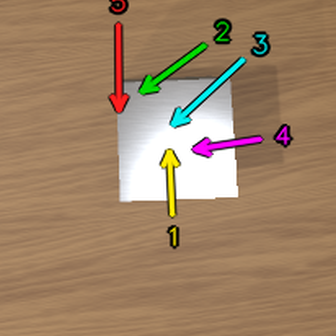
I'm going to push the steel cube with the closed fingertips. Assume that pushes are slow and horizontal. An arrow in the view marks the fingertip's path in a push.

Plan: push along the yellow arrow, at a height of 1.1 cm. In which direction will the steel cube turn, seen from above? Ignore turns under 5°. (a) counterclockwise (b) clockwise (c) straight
c
